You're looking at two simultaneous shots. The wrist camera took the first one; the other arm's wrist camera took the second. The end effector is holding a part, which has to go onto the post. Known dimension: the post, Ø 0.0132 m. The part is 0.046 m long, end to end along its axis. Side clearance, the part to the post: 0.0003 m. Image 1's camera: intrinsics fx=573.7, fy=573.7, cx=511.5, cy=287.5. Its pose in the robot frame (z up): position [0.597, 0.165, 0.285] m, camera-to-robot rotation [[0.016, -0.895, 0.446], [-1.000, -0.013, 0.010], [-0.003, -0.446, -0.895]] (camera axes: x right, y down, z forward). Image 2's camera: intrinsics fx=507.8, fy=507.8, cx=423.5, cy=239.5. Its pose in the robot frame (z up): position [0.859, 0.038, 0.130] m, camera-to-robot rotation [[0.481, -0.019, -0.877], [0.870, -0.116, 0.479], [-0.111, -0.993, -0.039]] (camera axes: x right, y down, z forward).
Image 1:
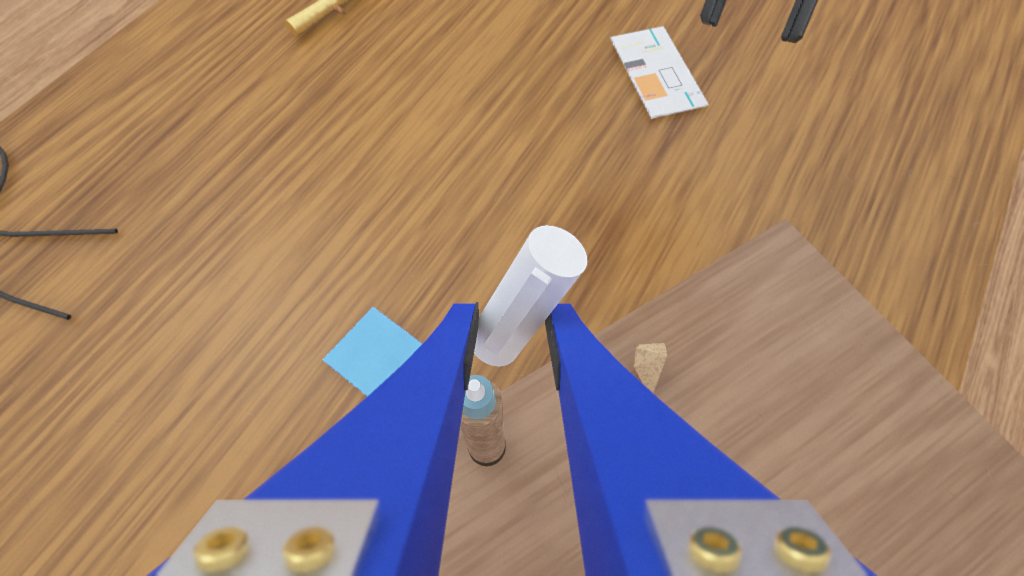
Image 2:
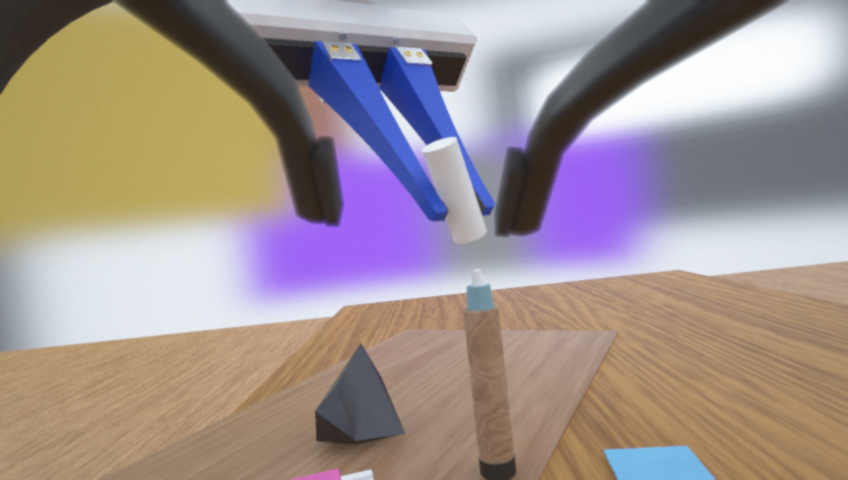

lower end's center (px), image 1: (493, 343)
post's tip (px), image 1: (474, 385)
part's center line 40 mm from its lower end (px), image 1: (548, 265)
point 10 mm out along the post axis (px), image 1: (472, 375)
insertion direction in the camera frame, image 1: [0.00, 0.45, 0.89]
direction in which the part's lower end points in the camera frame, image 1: [-0.37, 0.57, 0.73]
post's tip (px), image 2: (476, 270)
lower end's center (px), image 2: (470, 235)
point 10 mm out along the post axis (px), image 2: (474, 250)
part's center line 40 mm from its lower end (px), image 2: (443, 157)
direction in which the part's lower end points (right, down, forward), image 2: [0.33, 0.86, 0.38]
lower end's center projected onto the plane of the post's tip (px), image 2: (474, 272)
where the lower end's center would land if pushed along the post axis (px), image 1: (495, 362)

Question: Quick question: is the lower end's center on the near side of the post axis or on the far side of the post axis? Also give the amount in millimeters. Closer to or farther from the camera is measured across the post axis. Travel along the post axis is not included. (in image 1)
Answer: far side, 7 mm

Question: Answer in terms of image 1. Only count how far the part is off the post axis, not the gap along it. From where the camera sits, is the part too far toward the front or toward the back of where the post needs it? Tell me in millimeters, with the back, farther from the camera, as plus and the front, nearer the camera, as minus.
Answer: +7 mm

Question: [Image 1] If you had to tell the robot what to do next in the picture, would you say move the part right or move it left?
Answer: I'd say move it left.

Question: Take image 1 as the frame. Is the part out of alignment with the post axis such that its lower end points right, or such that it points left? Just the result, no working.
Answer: left

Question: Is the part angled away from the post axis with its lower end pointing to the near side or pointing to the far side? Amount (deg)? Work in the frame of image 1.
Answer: near side, 8°

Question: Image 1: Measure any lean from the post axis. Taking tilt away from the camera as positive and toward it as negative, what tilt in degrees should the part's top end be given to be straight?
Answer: -8°
